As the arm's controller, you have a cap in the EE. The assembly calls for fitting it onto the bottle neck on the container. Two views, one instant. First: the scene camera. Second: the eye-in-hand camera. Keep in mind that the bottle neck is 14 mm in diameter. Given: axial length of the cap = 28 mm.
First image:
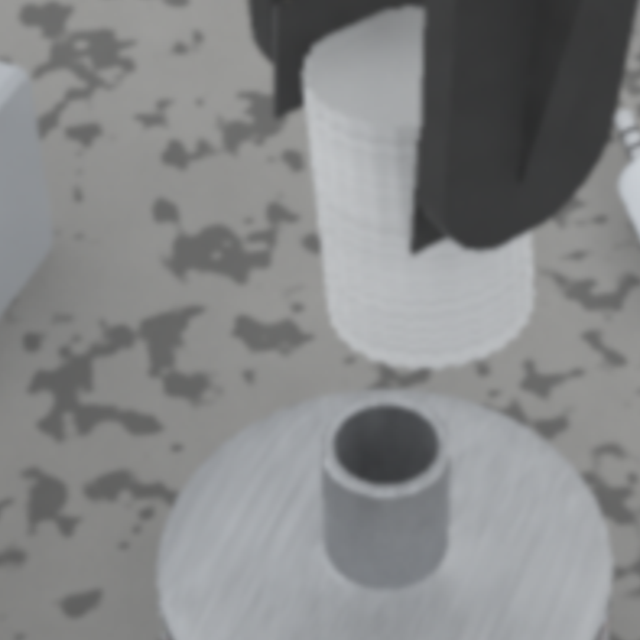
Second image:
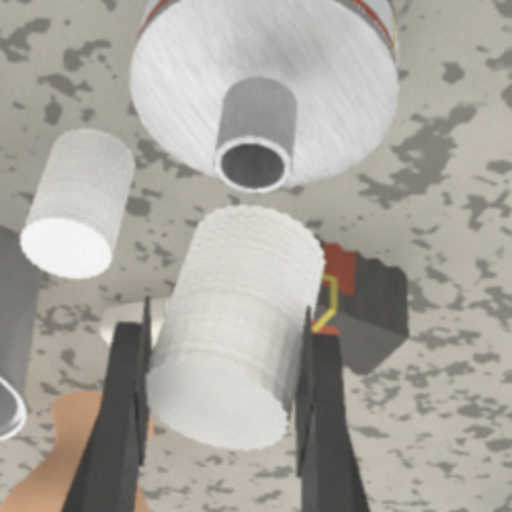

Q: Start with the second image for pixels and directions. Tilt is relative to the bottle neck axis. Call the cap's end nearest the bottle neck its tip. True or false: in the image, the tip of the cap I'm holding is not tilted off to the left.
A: True
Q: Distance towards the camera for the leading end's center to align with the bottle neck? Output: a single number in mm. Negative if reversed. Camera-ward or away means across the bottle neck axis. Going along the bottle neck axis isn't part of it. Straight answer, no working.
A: -3.7
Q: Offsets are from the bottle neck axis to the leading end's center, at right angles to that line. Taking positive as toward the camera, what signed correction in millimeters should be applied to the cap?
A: -3.7 mm
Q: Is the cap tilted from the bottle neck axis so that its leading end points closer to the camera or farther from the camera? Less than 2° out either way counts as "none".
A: none
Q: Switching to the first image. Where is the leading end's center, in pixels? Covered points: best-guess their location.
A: [431, 301]
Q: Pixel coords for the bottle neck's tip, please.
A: [386, 444]
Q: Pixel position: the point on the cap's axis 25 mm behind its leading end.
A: [416, 93]
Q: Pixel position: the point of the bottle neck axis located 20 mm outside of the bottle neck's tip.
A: [386, 314]
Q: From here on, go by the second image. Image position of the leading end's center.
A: [258, 251]
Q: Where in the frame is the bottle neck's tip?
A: [252, 166]
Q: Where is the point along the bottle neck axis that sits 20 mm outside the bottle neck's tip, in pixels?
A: [241, 254]
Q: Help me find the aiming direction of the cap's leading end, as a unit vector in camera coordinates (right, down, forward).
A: [0.27, -0.65, 0.71]
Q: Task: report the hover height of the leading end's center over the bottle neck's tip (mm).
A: 21.8 mm
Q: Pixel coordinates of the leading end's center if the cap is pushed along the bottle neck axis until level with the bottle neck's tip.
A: [269, 153]
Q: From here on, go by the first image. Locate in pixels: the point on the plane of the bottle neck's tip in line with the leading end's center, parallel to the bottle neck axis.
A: [428, 444]
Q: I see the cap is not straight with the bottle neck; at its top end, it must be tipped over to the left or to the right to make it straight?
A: It must be tipped to the right.
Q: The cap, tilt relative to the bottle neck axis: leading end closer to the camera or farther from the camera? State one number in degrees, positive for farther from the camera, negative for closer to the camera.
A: -6.5
